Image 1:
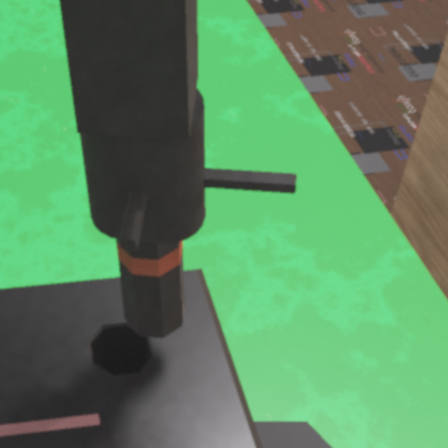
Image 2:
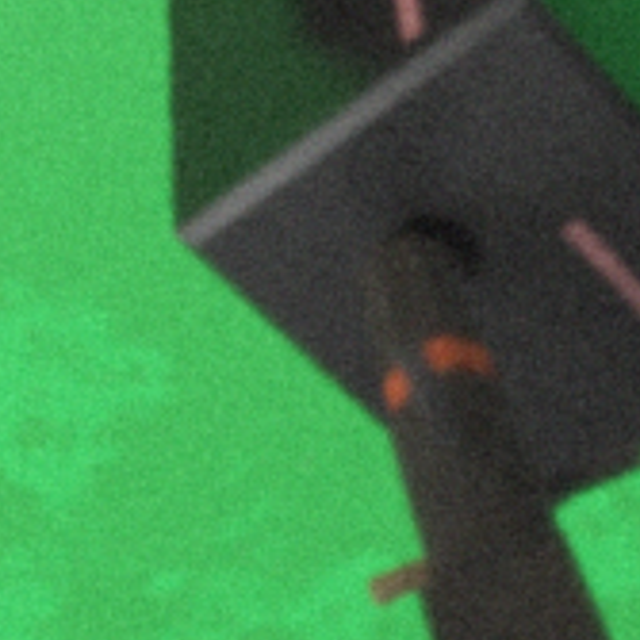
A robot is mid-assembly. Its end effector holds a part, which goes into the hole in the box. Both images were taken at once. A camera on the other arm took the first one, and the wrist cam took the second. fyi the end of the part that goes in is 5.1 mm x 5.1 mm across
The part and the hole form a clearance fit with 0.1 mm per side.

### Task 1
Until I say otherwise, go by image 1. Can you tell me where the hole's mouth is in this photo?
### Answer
(121, 348)
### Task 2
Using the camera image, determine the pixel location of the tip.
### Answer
(155, 314)
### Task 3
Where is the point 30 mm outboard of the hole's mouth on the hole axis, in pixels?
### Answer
(136, 77)
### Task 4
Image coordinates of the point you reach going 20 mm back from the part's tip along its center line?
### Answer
(143, 150)
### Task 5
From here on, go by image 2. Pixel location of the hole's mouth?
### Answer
(432, 261)
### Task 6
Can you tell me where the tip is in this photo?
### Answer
(406, 274)
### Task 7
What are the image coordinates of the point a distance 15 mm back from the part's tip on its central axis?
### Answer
(469, 469)
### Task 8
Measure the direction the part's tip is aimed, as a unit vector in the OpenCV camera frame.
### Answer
[-0.26, -0.55, 0.79]
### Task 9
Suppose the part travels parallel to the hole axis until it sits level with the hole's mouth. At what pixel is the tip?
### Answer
(399, 227)
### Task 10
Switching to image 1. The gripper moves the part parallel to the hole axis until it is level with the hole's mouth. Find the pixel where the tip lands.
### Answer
(152, 345)
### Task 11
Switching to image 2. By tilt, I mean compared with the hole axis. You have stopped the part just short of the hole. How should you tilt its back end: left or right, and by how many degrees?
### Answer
Left, 6°
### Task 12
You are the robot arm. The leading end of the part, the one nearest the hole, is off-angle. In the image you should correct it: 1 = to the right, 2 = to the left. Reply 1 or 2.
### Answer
1
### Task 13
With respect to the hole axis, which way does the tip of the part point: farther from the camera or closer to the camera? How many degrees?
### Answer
4° closer
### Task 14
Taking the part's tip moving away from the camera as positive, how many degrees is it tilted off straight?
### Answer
-4°
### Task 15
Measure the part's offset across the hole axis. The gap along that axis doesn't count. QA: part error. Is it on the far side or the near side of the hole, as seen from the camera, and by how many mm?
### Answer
Near side, 3 mm
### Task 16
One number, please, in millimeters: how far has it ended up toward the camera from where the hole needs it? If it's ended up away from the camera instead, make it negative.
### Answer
+3 mm
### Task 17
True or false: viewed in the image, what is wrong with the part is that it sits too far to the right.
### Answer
False
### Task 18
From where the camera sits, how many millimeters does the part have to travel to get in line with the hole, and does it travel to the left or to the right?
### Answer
1 mm, to the right
